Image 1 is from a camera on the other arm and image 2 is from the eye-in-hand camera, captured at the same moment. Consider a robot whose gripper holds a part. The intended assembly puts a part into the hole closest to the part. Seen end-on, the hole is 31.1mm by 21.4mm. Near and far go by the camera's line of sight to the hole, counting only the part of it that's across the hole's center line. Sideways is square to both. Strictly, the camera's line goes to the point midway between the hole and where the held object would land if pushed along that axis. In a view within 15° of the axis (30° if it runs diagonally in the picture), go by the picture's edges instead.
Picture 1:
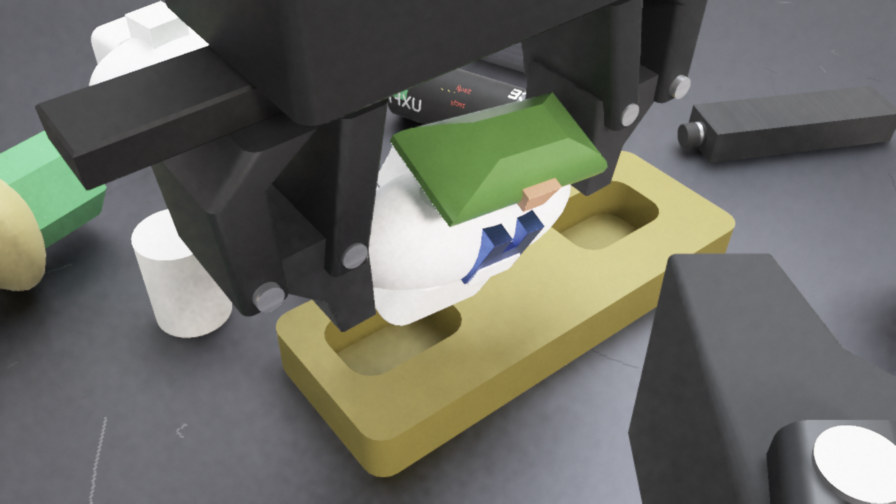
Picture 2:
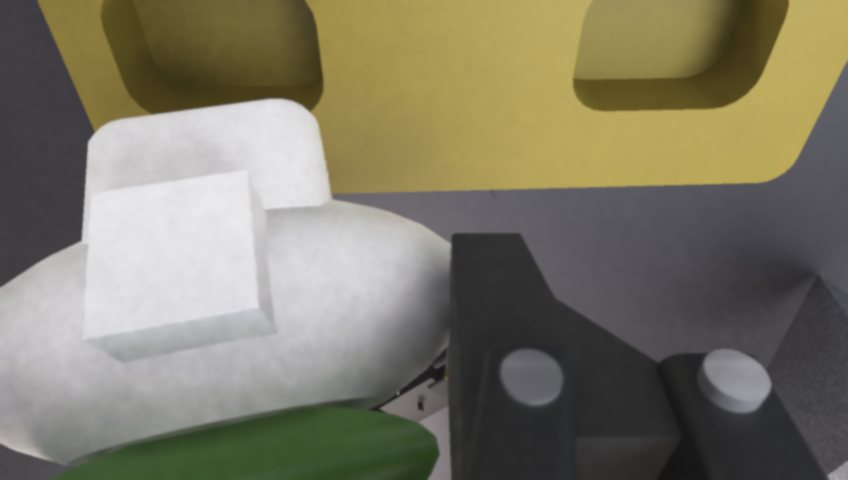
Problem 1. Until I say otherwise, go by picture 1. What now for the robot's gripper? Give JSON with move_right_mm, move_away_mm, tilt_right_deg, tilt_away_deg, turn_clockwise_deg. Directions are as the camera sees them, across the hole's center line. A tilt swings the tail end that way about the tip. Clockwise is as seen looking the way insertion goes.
{"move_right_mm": -5.7, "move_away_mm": 3.1, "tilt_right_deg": -21, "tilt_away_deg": 13, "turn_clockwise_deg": 0}
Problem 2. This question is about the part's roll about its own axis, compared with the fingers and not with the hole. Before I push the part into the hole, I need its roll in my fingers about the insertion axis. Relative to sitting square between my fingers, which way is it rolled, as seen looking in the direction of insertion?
Clockwise
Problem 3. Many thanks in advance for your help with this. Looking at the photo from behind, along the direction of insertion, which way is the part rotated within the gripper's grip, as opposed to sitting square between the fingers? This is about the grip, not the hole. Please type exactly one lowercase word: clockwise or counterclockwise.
clockwise
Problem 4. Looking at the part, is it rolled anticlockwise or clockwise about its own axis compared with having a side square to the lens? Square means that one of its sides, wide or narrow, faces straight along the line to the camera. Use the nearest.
clockwise
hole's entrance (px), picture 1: (393, 325)
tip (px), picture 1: (417, 278)
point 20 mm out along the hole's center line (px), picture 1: (391, 263)
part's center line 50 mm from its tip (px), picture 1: (521, 130)
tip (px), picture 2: (217, 151)
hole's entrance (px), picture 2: (217, 56)
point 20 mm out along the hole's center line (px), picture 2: (178, 119)
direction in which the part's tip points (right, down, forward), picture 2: [-0.21, -0.88, 0.44]
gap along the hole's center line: 18.2 mm
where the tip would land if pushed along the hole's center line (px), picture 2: (244, 91)
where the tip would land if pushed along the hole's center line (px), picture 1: (418, 334)
